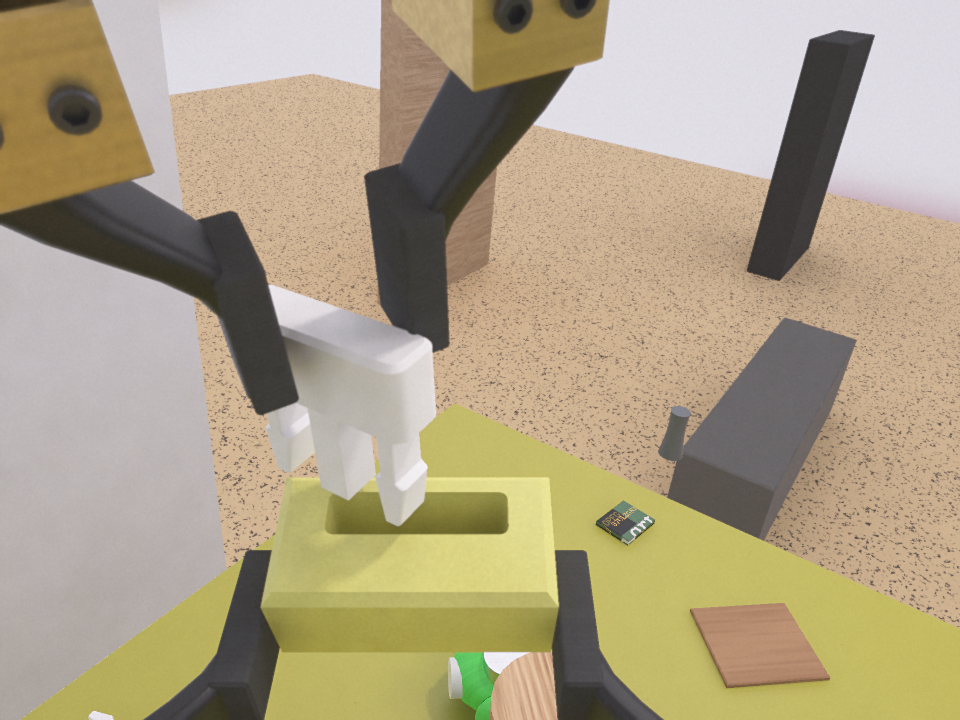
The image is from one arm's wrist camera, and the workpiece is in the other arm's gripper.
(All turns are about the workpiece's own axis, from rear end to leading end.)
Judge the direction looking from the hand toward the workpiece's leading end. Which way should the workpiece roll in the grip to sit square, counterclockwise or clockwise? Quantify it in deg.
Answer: Clockwise, 31 deg
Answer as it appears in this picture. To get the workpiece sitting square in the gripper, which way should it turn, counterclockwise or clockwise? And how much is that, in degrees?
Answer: Clockwise, 31 deg
